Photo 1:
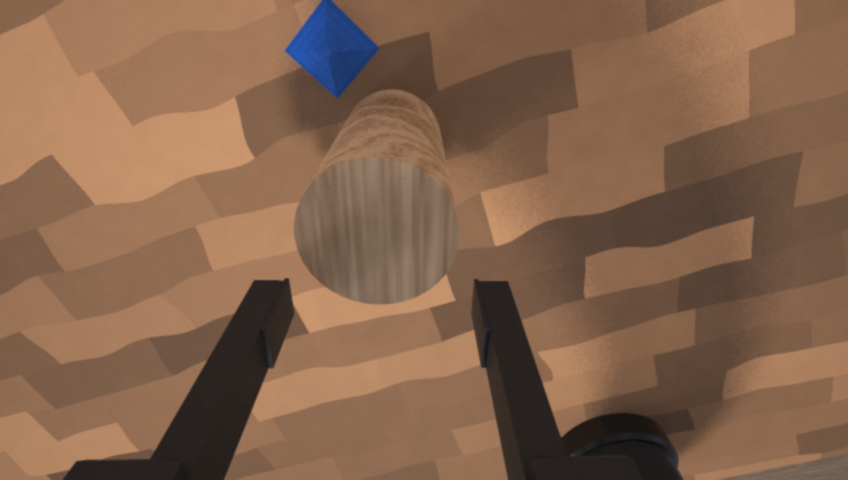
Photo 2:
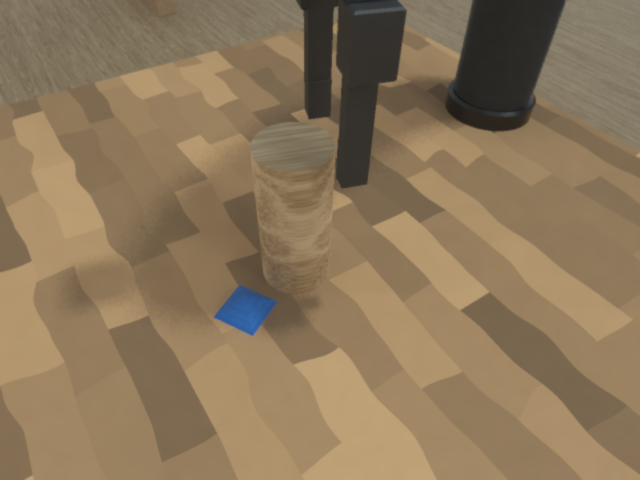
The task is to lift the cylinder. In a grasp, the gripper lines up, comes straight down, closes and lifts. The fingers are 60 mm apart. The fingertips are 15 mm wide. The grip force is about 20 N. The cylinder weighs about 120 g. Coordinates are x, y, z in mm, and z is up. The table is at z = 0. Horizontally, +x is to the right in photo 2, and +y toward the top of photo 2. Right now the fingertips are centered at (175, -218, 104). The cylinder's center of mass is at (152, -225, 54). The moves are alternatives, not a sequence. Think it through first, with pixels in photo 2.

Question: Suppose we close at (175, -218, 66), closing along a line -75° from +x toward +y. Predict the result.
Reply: Open fingertips: (318, 166) and (344, 225)
Their height above the table: 66 mm
Way in: clear.
The fingers overlap it by 42 mm from their tips.
They meet a corner or a slope.
That's too steep for friction to hold.
Answer: It slips out as the fingers close.

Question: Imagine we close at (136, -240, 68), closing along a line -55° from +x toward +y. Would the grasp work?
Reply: Open fingertips: (244, 188) and (294, 243)
Their height above the table: 68 mm
Way in: clear.
The fingers overlap it by 41 mm from their tips.
They meet a corner or a slope.
That's too steep for friction to hold.
Answer: No
